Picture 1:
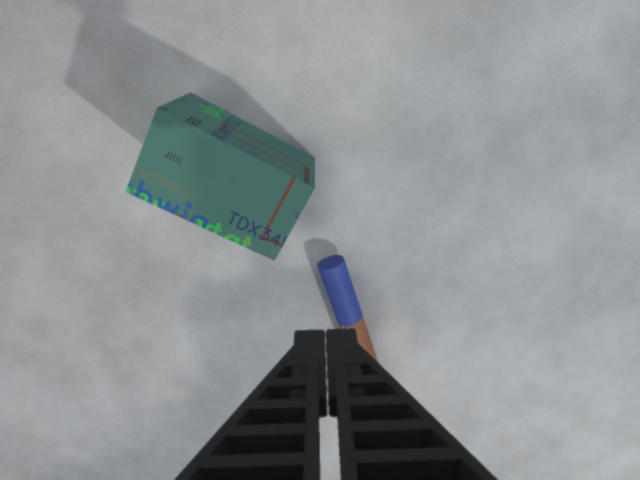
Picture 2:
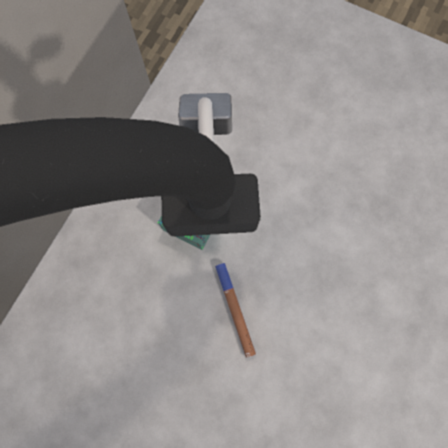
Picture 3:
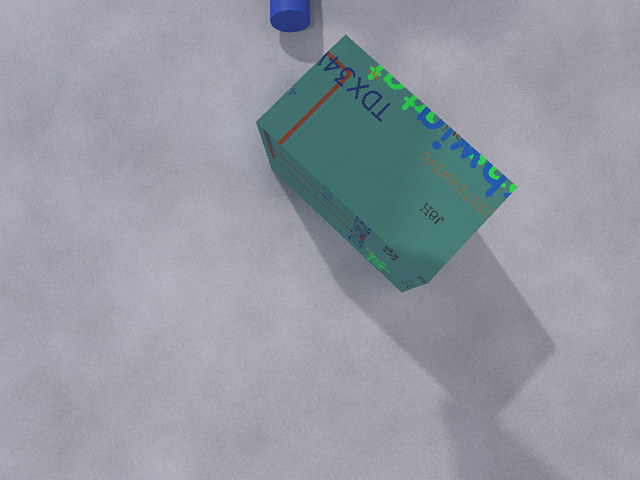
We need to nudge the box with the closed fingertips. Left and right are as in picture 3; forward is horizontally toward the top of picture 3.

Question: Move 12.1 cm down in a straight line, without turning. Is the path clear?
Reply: No.
